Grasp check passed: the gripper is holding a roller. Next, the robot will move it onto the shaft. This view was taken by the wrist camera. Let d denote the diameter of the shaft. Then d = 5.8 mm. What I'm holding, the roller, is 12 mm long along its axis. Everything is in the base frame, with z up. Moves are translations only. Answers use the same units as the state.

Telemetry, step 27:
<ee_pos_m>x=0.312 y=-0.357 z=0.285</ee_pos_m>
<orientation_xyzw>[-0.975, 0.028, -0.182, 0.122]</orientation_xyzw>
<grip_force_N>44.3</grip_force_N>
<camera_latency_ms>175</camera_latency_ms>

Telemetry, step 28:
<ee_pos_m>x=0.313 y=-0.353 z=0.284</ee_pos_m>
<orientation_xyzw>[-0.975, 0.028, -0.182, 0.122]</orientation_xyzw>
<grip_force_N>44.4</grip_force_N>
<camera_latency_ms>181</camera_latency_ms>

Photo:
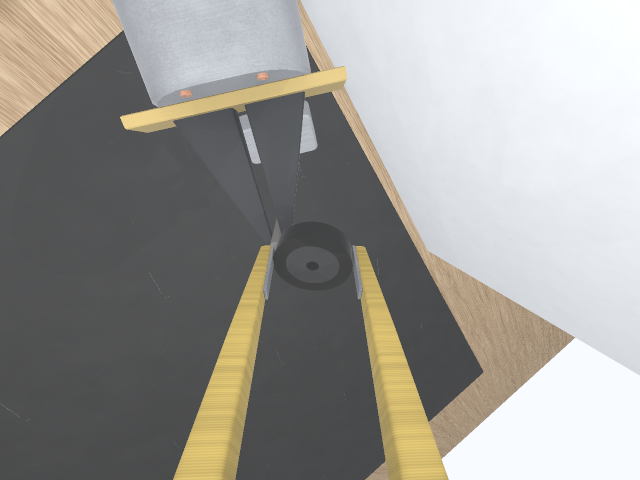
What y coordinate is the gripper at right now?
-0.353
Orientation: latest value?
[-0.975, 0.028, -0.182, 0.122]
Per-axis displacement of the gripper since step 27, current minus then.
x=0.001 y=0.004 z=-0.001
